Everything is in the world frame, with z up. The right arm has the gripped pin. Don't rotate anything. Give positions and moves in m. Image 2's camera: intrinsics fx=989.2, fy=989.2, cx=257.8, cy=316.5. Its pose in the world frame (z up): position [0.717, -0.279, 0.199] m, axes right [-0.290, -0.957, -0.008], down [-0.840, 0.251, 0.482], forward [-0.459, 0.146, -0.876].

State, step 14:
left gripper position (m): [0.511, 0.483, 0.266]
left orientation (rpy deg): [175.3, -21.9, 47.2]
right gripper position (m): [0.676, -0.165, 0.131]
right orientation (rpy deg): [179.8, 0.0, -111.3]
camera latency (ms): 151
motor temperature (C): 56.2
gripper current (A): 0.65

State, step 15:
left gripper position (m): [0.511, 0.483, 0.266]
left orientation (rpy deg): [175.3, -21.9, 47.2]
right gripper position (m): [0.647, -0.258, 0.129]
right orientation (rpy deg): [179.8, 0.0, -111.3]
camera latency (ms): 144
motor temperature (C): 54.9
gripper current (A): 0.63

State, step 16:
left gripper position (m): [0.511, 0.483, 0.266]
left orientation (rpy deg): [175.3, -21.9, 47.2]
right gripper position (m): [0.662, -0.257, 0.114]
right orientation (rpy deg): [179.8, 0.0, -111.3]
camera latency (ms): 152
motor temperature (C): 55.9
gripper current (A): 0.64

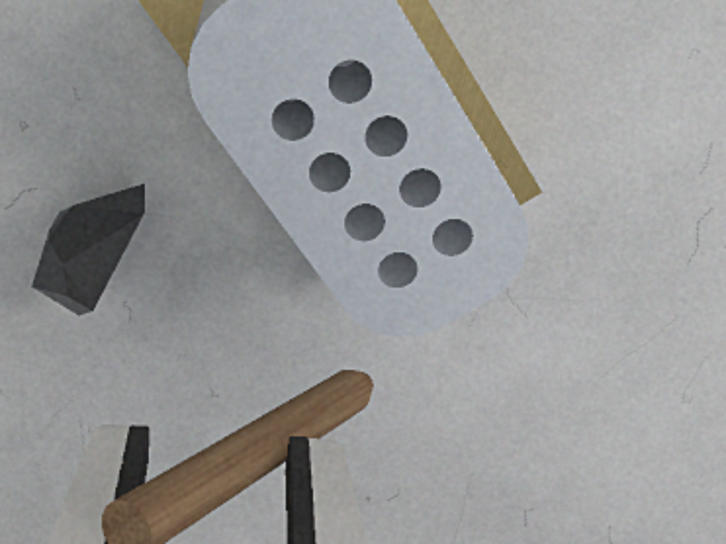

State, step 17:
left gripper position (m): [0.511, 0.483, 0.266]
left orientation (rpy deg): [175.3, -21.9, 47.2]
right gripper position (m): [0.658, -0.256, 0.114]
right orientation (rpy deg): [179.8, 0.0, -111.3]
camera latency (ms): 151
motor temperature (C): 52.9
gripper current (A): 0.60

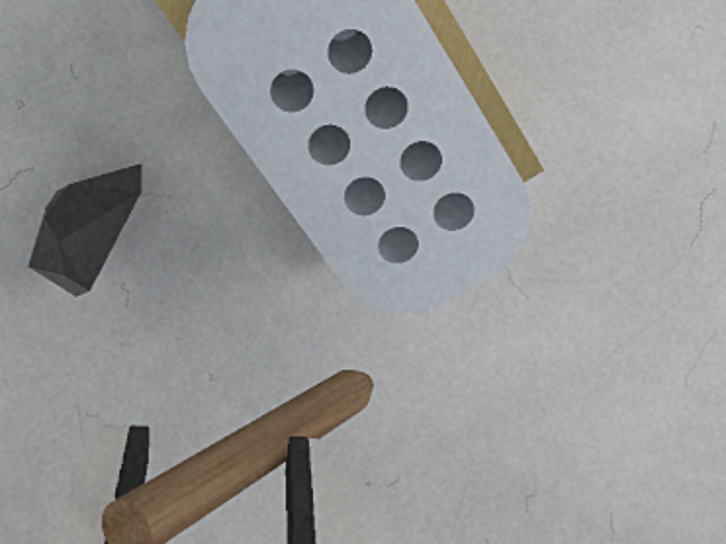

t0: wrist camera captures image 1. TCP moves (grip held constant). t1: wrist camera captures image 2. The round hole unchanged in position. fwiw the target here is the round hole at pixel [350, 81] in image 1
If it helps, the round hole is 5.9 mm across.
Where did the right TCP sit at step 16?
[0.662, -0.257, 0.114]

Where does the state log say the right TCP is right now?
[0.658, -0.256, 0.114]
